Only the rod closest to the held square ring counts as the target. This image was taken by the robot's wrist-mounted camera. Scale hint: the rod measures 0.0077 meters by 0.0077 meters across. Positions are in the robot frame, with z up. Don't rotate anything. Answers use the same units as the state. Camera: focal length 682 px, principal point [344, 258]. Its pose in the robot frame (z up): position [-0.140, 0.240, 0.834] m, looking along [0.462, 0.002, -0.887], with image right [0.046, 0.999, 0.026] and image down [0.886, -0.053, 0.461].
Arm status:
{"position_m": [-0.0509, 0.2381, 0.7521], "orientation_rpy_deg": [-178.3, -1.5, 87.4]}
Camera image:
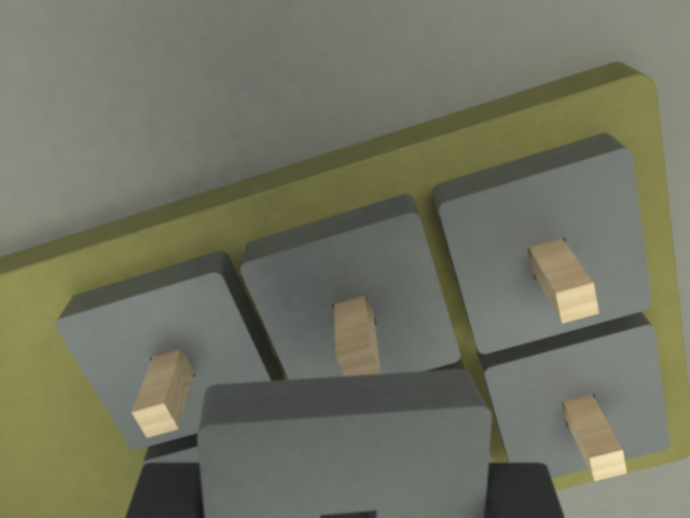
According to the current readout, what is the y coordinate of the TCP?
0.2381

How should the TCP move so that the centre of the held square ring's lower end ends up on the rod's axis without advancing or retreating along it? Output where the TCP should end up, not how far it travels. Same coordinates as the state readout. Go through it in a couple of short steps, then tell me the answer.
Now at [-0.0509, 0.2381, 0.7521]
Move by [-0.0005, 0.0044, 0.0000]
x: -0.0509 - 0.0005 = -0.0514
y: 0.2381 + 0.0044 = 0.2425
z: 0.7521 + 0.0000 = 0.7521
So: [-0.0514, 0.2425, 0.7521]

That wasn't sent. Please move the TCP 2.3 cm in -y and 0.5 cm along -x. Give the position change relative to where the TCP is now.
[-0.0050, -0.0230, 0.0000]

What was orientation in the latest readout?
[-178.3, -1.5, 87.4]
